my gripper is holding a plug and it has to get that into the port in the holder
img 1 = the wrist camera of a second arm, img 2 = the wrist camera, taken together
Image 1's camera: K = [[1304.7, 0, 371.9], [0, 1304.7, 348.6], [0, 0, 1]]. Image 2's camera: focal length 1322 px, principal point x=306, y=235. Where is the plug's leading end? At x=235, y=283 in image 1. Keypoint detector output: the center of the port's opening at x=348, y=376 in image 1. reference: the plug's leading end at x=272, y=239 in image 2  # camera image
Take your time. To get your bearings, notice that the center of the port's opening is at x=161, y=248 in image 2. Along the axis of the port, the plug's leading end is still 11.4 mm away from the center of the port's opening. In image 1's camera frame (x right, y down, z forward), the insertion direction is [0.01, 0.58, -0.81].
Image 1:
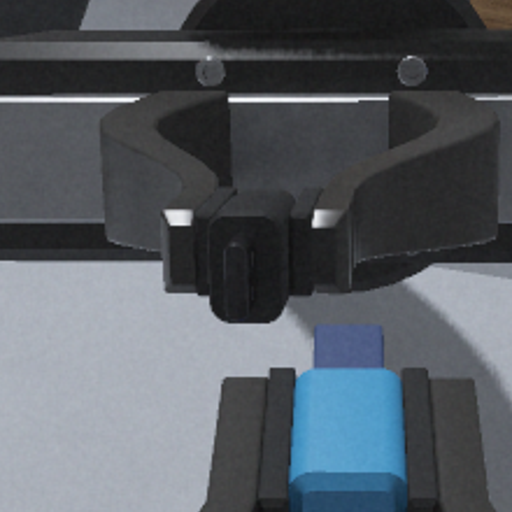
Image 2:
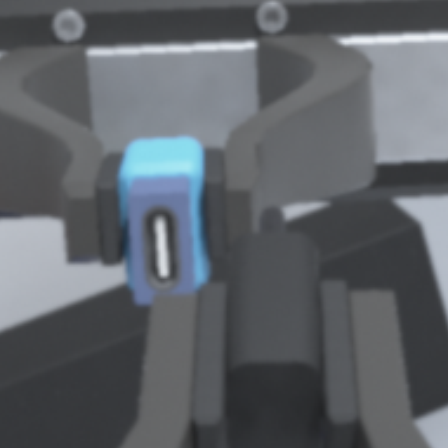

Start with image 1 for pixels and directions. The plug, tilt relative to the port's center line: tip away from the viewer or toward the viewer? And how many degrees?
20 deg toward
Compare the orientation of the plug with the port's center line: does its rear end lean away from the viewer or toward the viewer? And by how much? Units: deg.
20 deg away
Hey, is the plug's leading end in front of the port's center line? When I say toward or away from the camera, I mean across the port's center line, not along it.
yes
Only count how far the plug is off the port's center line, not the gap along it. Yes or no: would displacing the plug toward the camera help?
No
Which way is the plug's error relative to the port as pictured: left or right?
Left
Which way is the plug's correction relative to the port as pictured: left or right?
Right
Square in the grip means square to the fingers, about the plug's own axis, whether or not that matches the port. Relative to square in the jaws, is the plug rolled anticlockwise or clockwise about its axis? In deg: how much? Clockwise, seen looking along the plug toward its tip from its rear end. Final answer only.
0 deg
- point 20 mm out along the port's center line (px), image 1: x=349, y=267
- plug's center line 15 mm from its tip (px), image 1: x=254, y=254
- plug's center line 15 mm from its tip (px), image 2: x=273, y=335
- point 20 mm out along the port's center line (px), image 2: x=155, y=306
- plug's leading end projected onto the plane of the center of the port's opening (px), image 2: x=267, y=212
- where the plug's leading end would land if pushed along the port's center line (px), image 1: x=227, y=347
